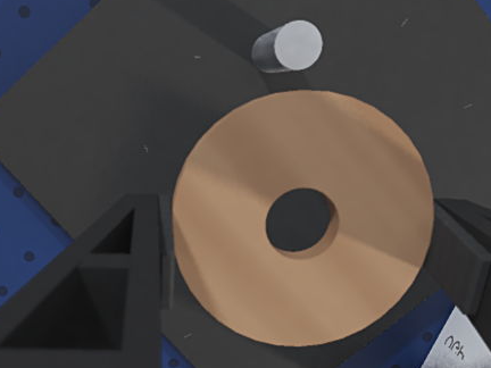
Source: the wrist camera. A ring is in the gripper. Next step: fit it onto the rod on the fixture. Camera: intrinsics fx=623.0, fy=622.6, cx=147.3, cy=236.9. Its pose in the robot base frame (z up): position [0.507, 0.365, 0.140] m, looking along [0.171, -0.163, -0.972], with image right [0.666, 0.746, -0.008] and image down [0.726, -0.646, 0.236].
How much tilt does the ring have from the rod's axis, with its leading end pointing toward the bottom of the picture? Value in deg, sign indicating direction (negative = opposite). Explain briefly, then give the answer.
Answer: Leading end at (294, 218)
10 mm back along its center line: (312, 232)
If it were straight, that would be at (312, 233)
The difference has a component of 1.1 px toward the top of the picture
At about 7.53 px/mm, that's 1.1 / 7.53 = 0.1 mm
Its rear end leans asin(0.1 / 10) = 1° that way, so its leading end points toward the bottom of the picture
So: 1

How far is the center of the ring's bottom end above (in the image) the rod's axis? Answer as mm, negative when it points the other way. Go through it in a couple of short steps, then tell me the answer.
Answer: Leading end at (294, 218), rod at (298, 45)
Gap along the axis ≈ 18.7 mm
Pushed straight on, it lands at (271, 195)
Its miss has a component of 150.6 px toward the bottom of the picture
Scale that way ≈ 6.0 px/mm
Offset = 150.6 / 6.0 = 25.1 mm
So: -25.1

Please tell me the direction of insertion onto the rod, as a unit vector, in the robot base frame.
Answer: [0.00, 0.00, -1.00]

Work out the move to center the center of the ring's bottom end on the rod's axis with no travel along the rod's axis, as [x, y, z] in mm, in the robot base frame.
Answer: [-16.5, 19.2, 0.0]

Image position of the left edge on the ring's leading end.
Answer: (171, 217)

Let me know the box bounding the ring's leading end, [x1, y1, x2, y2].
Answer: [171, 91, 419, 334]

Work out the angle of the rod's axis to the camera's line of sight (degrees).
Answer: 13 degrees

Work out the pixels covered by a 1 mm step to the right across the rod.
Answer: 6.1

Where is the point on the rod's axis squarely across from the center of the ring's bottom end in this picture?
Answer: (329, 36)
